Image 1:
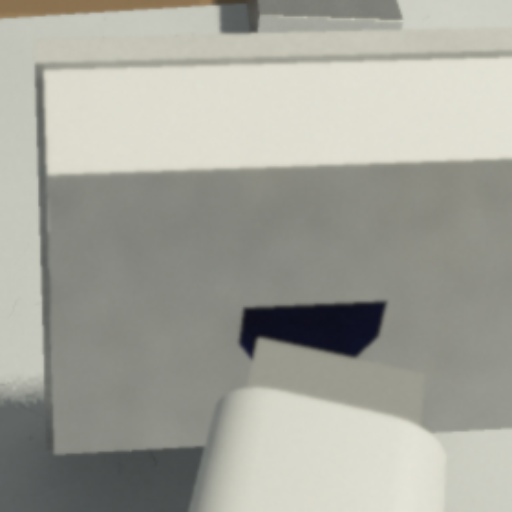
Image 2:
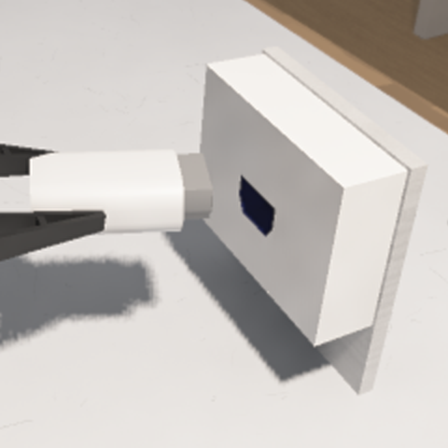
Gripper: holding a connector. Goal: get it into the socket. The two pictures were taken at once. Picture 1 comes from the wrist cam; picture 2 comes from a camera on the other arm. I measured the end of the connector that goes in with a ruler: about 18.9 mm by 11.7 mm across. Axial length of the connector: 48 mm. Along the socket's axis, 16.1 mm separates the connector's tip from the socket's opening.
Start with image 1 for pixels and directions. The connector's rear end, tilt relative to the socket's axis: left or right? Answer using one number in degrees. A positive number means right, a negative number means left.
-19

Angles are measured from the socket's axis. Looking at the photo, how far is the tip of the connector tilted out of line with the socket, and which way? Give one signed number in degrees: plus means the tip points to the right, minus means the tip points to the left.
19°

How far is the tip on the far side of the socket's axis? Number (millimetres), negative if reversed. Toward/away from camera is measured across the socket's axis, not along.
-10
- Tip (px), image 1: (334, 385)
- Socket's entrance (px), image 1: (310, 334)
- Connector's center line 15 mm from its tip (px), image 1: (317, 498)
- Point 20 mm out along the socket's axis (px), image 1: (346, 465)
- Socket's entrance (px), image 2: (255, 208)
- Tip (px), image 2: (207, 188)
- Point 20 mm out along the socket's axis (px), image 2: (196, 224)
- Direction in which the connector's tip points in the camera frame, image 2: [0.98, -0.04, 0.21]
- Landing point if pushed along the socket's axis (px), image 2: (255, 176)
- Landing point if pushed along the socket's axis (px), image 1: (304, 283)
